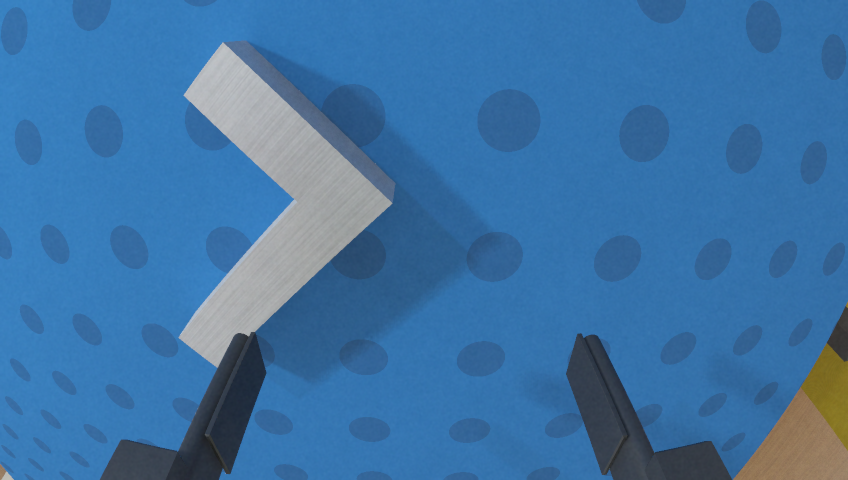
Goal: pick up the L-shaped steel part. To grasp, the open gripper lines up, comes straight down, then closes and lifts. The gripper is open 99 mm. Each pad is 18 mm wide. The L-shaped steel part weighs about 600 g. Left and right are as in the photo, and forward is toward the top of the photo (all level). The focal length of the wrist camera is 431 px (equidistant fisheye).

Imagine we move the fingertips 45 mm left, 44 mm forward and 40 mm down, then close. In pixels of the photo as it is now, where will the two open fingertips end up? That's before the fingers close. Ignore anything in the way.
(166, 185) and (427, 179)

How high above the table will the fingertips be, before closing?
14 mm

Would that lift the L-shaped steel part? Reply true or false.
true

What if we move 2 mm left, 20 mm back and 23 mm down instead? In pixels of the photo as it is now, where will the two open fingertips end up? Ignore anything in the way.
(284, 352) and (539, 354)

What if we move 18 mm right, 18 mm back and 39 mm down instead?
(340, 324) and (577, 322)
